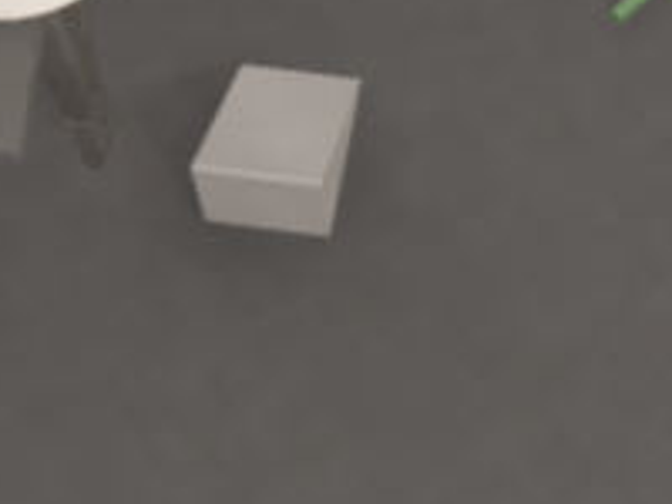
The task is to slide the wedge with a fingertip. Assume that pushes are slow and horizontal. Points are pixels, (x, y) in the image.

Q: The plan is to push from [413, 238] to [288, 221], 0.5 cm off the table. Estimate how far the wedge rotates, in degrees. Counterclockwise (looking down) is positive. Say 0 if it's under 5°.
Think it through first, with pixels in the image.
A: In the image, it goes mostly left.
The center of mass is at [276, 154]. Projected to the push's height, it's at [278, 165].
The push's line passes below the center of mass.
Pushing left, below the center of mass, turns it clockwise.
Answer: -21
